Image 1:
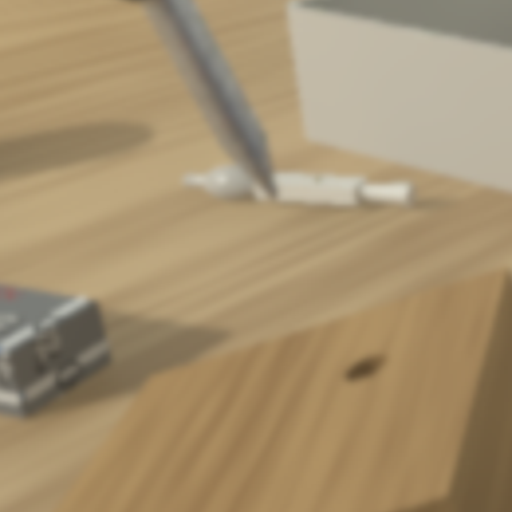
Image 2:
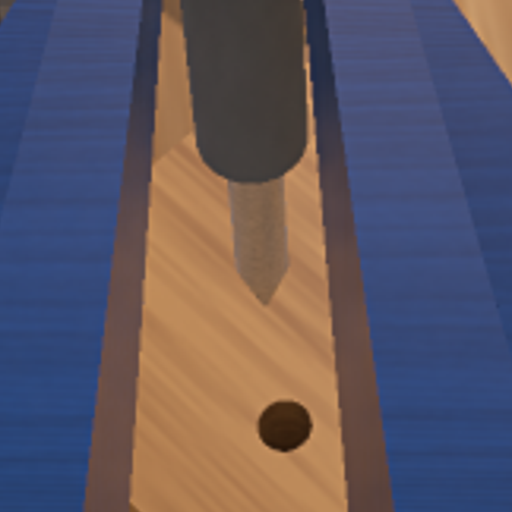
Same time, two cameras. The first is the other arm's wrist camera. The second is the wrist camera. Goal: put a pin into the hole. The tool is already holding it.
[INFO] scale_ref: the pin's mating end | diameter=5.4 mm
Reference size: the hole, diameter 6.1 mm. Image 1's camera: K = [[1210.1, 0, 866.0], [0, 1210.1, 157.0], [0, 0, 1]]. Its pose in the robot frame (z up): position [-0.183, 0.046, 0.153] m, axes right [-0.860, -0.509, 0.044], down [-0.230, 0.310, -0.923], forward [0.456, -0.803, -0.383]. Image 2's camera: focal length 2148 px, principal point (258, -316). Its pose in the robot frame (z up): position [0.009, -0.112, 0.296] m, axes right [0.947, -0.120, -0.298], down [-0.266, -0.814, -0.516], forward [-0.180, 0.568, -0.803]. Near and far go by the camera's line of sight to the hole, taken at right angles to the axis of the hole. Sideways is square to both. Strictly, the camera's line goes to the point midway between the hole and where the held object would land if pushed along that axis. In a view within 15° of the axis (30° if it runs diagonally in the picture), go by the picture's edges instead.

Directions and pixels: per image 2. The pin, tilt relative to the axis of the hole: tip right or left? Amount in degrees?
2° left
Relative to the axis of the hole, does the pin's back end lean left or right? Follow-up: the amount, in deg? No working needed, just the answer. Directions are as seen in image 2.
2° right
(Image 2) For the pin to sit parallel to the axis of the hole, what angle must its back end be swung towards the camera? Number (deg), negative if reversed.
0
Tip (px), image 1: (275, 198)
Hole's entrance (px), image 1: (366, 367)
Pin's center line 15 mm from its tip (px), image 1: (218, 94)
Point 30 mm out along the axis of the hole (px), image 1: (265, 179)
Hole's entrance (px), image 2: (284, 425)
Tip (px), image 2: (265, 302)
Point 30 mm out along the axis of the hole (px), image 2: (262, 288)
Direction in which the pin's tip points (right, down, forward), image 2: [0.04, 0.71, 0.70]
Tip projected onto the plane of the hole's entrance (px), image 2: (285, 425)
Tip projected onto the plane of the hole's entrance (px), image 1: (366, 367)
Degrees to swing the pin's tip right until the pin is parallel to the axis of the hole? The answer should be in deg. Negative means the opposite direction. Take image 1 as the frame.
-1
